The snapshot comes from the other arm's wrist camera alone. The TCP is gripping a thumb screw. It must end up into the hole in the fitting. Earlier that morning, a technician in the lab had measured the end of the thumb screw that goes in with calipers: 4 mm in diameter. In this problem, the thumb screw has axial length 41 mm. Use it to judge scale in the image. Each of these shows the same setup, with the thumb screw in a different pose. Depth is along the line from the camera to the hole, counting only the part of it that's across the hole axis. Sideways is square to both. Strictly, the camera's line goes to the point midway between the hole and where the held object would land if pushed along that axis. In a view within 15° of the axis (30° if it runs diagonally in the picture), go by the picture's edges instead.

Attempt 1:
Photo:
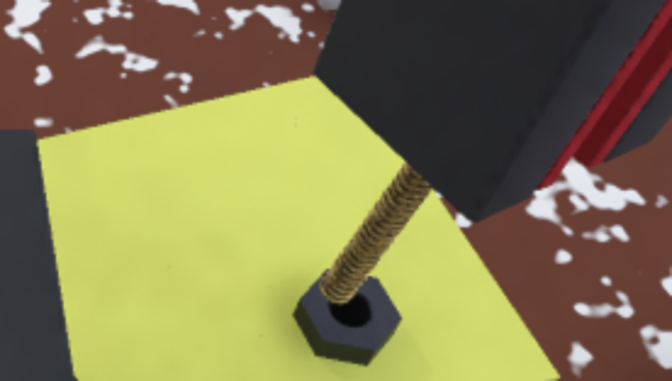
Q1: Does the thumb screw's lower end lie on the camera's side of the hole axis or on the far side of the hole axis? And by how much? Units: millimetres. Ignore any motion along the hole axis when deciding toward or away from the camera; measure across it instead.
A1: 3 mm to the camera's side
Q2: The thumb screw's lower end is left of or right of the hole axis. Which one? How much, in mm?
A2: 2 mm left
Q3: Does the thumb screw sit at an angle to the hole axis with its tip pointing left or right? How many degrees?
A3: 7 degrees left
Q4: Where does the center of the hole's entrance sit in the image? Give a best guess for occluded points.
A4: [350, 308]
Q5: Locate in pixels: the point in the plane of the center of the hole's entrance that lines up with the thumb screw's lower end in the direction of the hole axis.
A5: [322, 318]

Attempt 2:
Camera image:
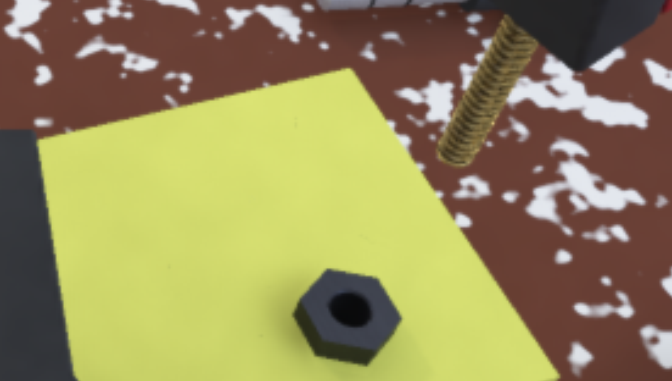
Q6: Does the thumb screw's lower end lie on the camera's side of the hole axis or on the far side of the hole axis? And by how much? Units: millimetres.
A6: 4 mm to the far side
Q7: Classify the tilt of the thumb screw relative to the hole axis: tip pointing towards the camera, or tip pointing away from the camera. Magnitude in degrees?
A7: 2 degrees away
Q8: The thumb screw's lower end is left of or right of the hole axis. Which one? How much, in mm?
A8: 2 mm right
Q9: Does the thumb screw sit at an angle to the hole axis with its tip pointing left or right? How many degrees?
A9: 1 degree left
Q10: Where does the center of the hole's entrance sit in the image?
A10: [350, 308]
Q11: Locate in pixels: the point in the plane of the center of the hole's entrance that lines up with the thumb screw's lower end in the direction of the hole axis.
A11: [381, 294]

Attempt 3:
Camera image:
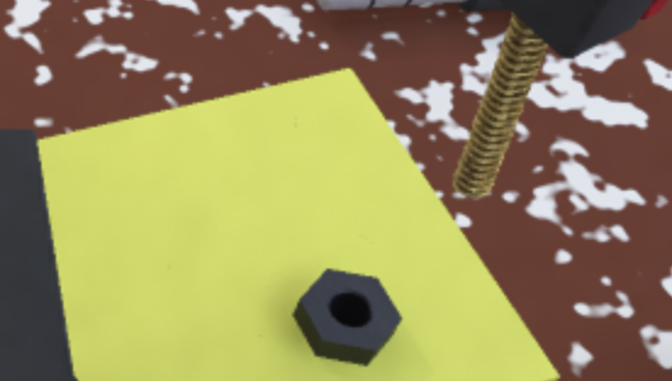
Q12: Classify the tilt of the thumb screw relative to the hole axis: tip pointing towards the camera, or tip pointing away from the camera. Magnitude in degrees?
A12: 2 degrees towards
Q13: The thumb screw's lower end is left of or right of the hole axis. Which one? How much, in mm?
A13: 5 mm right
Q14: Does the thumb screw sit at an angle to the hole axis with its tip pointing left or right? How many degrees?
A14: 6 degrees right
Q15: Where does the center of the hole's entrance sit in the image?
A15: [350, 308]
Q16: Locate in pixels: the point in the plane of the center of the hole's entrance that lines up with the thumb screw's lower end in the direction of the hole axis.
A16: [401, 311]

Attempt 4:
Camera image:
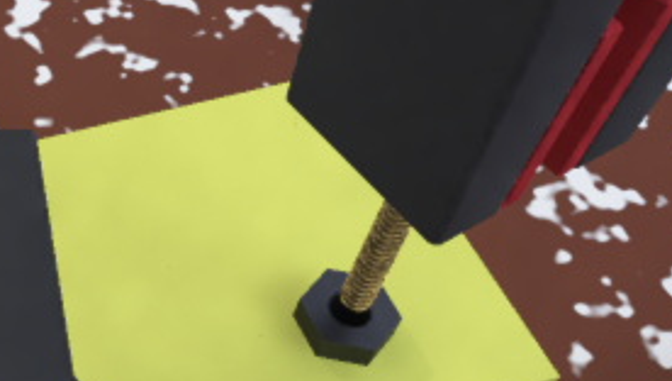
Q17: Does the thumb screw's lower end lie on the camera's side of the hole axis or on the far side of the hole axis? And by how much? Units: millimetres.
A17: 0 mm
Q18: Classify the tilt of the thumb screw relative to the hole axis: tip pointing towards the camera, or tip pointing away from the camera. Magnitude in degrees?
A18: 0 degrees
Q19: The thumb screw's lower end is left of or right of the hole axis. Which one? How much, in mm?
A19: 0 mm
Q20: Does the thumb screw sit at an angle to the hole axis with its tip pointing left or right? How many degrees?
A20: 0 degrees
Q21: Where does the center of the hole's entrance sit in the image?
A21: [350, 308]
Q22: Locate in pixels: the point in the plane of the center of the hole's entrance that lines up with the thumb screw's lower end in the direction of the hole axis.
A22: [350, 308]

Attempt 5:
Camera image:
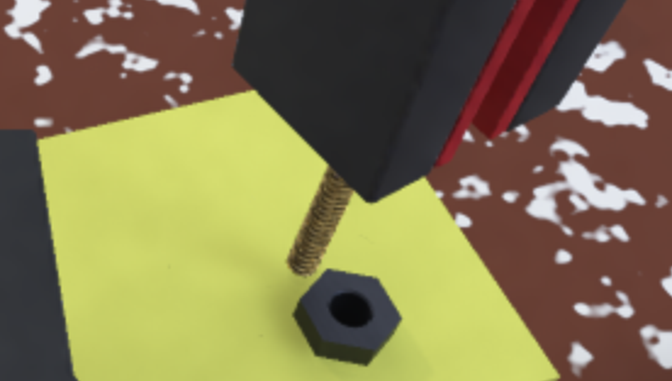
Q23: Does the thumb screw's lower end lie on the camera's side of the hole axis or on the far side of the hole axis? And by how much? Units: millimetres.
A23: 3 mm to the far side
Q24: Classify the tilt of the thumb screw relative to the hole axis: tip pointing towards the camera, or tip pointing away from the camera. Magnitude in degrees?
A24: 1 degree towards
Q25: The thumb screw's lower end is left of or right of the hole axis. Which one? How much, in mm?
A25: 7 mm left
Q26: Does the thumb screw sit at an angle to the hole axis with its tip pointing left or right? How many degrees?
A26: 1 degree left
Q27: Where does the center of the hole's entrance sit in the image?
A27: [350, 308]
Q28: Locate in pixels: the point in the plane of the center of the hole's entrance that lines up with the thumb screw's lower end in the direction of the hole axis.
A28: [301, 265]

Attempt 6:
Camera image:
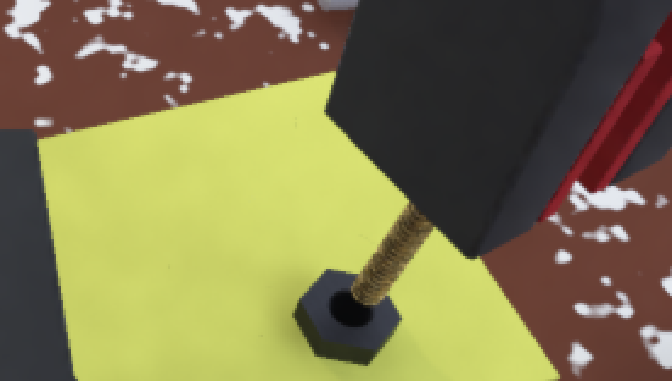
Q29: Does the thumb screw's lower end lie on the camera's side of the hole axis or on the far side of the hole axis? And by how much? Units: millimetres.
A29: 3 mm to the far side
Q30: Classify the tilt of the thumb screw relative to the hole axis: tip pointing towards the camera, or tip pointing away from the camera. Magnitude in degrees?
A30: 1 degree away
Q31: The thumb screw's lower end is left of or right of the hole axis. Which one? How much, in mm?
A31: 1 mm right
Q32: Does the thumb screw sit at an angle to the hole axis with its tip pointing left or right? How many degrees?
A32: 5 degrees left
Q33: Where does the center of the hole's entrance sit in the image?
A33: [350, 308]
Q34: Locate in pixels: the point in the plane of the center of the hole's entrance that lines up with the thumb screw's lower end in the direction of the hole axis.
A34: [365, 294]

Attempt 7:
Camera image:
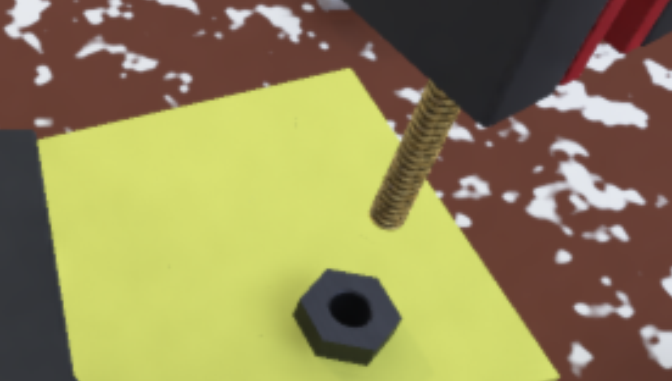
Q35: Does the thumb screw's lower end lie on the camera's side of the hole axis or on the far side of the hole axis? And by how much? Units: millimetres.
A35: 1 mm to the camera's side
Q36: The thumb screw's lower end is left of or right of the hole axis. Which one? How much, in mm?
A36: 1 mm left
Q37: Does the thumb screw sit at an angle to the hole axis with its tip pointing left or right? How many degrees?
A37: 0 degrees
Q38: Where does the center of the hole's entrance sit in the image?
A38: [350, 308]
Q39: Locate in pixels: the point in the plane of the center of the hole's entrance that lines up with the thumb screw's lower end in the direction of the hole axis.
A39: [340, 313]

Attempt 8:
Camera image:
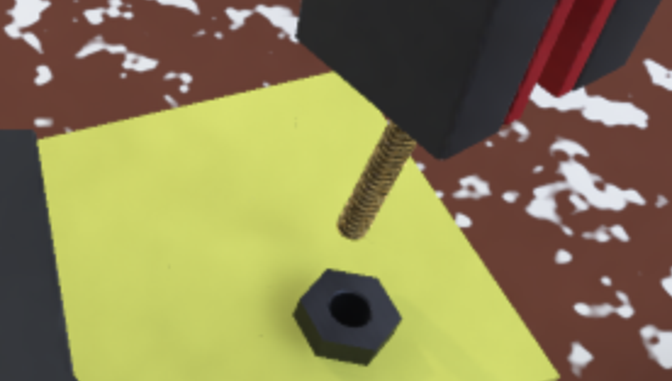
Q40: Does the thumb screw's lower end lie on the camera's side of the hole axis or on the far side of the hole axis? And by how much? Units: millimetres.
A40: 10 mm to the far side
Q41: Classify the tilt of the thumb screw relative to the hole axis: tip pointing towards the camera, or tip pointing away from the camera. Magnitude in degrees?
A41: 1 degree away
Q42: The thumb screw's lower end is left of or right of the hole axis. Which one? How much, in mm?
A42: 4 mm left
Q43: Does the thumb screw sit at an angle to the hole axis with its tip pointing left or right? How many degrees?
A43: 2 degrees left
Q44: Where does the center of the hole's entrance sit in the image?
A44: [350, 308]
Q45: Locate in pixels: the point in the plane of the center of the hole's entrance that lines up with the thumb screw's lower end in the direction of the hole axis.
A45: [347, 236]
